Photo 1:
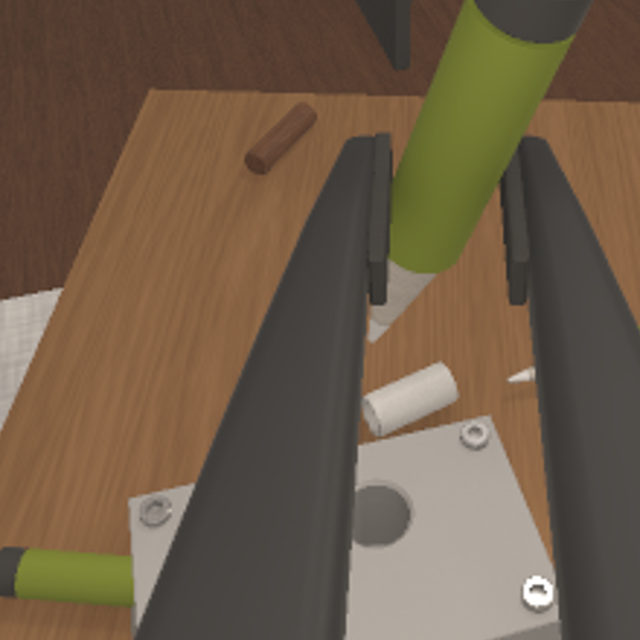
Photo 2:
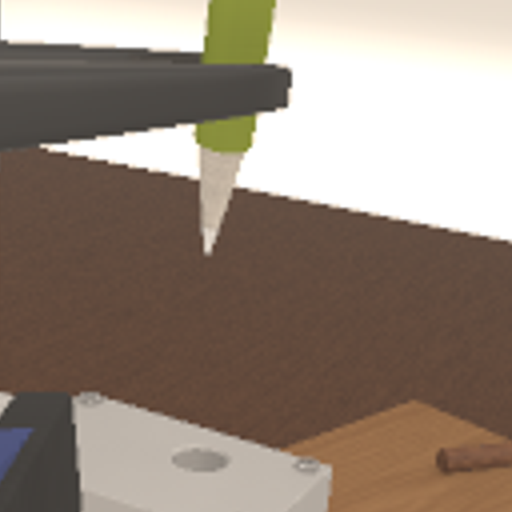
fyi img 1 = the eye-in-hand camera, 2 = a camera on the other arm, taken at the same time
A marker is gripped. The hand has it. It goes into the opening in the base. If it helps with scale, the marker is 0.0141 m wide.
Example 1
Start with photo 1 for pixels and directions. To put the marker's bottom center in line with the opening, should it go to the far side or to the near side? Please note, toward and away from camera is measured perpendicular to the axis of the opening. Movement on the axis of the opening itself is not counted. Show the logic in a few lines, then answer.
Photo 1: bottom at (372, 338), opening at (375, 512)
Photo 2: bottom at (207, 251), opening at (199, 457)
Let g be the gap along the axis, d the offset away from photo 1's camera, and s the offset to the right in photo 1
s ≈ 0.0 mm
In photo 1 it looks 28.7 mm out along the axis: 0.55 g + 0.84 d = 28.7
In photo 2 it looks 51.2 mm out along the axis: 0.9 g + 0.34 d - 0.29 s = 51.2
Solving: g = 58.4 mm, d = -4.1 mm
Answer: Far side

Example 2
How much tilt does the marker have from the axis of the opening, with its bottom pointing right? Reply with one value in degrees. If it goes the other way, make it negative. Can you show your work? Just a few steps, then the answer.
Bottom at (372, 338)
50 mm back along its center line: (453, 160)
If it were straight, that would be at (367, 106)
The difference has a component of 83.2 px right
At about 6.89 px/mm, that's 83.2 / 6.89 = 12.1 mm
Its top leans asin(12.1 / 50) = 14° that way, so its bottom points left
Answer: -14

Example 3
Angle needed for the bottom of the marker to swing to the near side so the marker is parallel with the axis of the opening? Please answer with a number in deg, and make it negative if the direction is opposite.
12

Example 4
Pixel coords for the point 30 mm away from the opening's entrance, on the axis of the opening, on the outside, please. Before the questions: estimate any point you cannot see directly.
(373, 422)

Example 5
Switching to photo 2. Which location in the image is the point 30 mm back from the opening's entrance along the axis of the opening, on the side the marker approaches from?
(209, 355)

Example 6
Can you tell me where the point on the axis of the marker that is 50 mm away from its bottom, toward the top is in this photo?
(233, 64)

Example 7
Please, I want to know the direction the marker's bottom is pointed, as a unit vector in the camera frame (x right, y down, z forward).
[-0.18, 0.78, 0.60]

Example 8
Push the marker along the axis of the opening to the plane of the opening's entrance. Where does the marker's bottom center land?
(189, 462)

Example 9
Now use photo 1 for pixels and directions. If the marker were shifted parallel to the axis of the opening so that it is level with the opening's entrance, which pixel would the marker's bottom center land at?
(375, 531)

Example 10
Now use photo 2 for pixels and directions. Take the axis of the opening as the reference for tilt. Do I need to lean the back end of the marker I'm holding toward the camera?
No.

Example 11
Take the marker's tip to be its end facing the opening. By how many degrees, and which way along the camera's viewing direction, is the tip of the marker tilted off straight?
18° away from the camera
